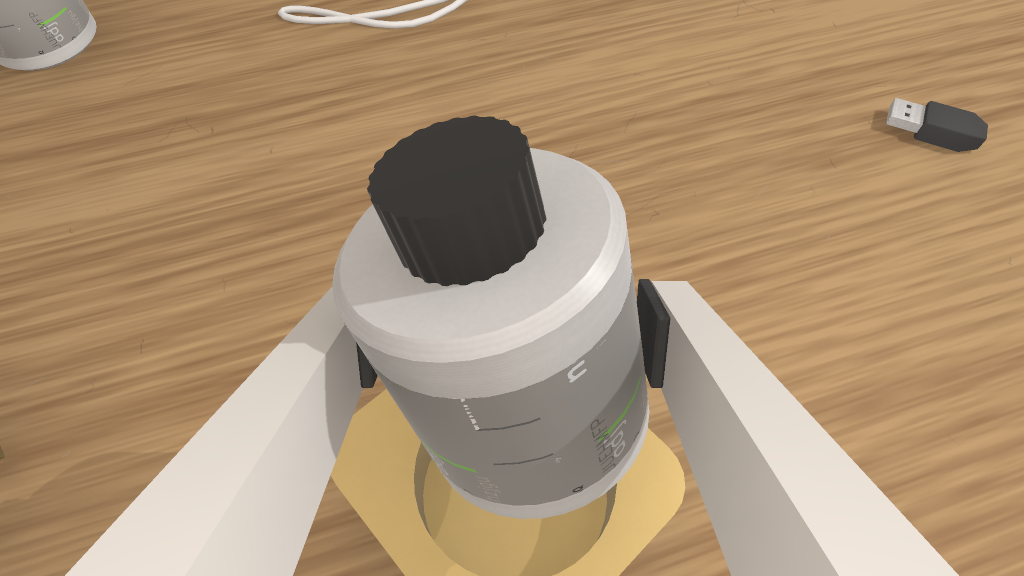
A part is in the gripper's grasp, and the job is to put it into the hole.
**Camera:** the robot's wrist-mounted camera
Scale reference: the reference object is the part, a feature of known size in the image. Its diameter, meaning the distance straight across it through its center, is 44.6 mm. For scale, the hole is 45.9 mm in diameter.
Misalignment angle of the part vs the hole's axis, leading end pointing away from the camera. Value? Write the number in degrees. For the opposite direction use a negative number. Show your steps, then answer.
Leading end at (538, 415)
50 mm back along its center line: (473, 237)
If it were straight, that would be at (552, 286)
The difference has a component of 53.3 px further from the camera
At about 5.83 px/mm, that's 53.3 / 5.83 = 9.1 mm
Its top leans asin(9.1 / 50) = 10° that way, so its leading end points nearer to the camera
Answer: -10
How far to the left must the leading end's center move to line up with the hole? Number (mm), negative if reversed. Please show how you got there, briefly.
Leading end at (538, 415), hole at (515, 471)
Gap along the axis ≈ 20.1 mm
Pushed straight in, it lands at (535, 446)
Its miss has a component of 18.5 px to the right
Scale that way ≈ 4.36 px/mm
Offset = 18.5 / 4.36 = 4.2 mm
Answer: +4.2
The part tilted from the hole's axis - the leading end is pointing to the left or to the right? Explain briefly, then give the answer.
Leading end at (538, 415)
50 mm back along its center line: (473, 237)
If it were straight, that would be at (552, 286)
The difference has a component of 83.0 px to the left
At about 7.04 px/mm, that's 83.0 / 7.04 = 11.8 mm
Its top leans asin(11.8 / 50) = 14° that way, so its leading end points to the right
Answer: Right
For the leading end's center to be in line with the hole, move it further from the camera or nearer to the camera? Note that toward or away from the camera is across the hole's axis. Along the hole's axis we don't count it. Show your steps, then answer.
Leading end at (538, 415), hole at (515, 471)
Gap along the axis ≈ 20.1 mm
Pushed straight in, it lands at (535, 446)
Its miss has a component of 26.5 px further from the camera
Scale that way ≈ 4.33 px/mm
Offset = 26.5 / 4.33 = 6.1 mm
Answer: Nearer
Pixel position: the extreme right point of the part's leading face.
(639, 410)
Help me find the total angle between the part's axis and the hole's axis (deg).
17 degrees
